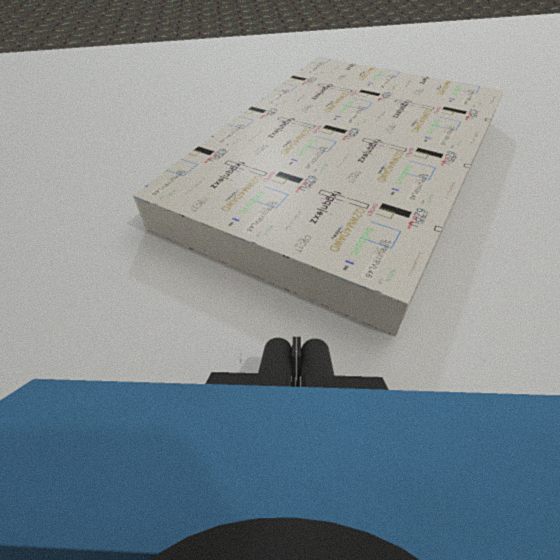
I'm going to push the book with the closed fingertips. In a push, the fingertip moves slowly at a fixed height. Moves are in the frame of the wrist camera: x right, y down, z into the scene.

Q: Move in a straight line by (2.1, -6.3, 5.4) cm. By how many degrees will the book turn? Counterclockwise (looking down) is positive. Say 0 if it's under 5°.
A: 0

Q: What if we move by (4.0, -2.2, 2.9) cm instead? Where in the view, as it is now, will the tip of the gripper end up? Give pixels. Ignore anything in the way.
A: (381, 291)

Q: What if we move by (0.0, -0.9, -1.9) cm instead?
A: (299, 335)
